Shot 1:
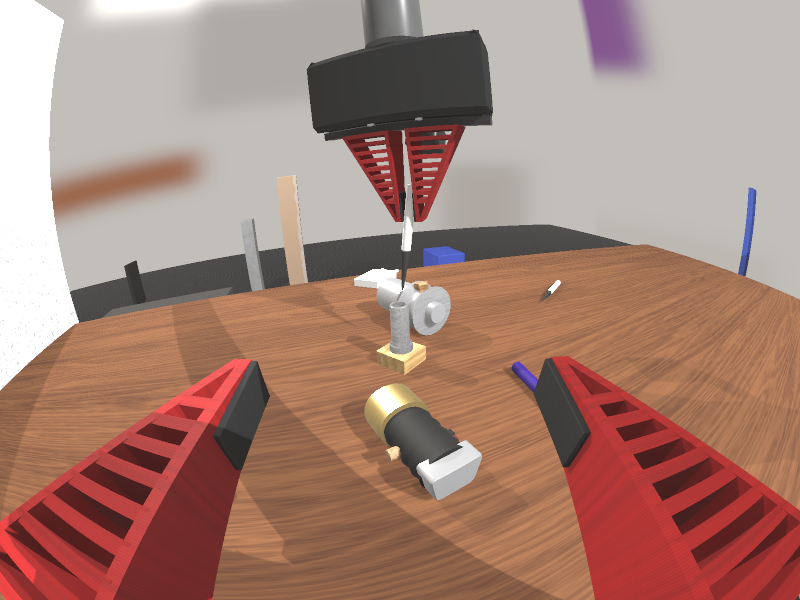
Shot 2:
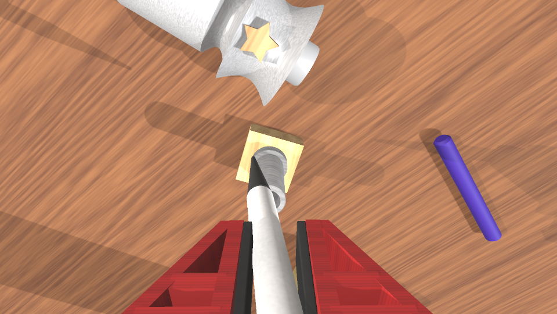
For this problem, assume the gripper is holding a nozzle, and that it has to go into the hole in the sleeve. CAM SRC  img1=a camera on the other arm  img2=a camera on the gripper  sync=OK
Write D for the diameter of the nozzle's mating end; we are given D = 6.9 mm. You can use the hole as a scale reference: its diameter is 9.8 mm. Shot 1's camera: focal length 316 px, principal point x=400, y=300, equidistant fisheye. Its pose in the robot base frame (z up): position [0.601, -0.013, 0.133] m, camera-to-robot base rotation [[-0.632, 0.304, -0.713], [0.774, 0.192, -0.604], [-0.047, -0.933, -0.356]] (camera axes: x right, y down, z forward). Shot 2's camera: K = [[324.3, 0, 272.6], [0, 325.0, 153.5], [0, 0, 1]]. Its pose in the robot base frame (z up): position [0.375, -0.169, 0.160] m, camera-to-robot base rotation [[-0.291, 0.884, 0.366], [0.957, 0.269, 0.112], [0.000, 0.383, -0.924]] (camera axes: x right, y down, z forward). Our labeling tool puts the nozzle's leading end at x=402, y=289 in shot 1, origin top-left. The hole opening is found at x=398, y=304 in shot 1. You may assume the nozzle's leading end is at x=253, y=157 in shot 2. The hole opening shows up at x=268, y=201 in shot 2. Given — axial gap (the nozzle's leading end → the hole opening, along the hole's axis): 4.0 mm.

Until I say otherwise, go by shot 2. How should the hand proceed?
Tilt the nozzle's tail end 6° left and 4° farther from the camera, pivoting on its tip. Shift the nozzle 6.8 mm right and 19.8 mm farther from the camera. Then slide it straight in.
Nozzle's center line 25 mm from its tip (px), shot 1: x=405, y=258
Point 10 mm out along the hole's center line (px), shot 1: x=398, y=291
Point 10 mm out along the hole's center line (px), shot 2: x=267, y=215
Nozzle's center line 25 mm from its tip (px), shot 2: x=258, y=187
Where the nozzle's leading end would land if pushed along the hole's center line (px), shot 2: x=253, y=153
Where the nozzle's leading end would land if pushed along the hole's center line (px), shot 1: x=402, y=294
